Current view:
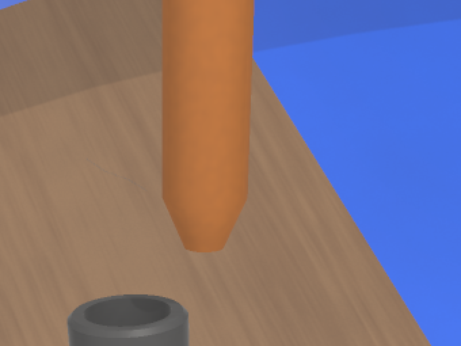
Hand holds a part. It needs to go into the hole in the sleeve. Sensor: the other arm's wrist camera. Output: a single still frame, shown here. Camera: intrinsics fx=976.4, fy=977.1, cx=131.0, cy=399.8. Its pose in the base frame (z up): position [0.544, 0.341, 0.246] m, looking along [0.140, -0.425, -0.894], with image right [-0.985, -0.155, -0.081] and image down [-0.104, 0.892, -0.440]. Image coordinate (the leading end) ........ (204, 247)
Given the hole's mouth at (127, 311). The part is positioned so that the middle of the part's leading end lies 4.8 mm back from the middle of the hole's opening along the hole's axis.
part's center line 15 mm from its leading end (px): (207, 28)
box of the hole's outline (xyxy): [83, 297, 171, 326]
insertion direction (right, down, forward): [0.05, 0.91, 0.40]
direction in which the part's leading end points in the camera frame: [0.01, 0.91, 0.41]
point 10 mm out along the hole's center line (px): (119, 179)
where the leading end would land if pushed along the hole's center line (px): (205, 309)
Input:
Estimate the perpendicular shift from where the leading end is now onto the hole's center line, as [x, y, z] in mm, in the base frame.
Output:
[5.9, 0.7, -0.1]
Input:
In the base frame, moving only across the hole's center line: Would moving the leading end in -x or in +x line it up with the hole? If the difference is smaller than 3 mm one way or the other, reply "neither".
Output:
+x
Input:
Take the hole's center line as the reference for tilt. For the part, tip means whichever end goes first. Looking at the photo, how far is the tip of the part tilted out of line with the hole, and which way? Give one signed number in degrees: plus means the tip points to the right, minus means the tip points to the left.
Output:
-2.1°
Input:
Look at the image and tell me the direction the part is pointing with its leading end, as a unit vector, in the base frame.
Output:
[-0.05, 0.64, -0.77]
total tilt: 2.1 deg
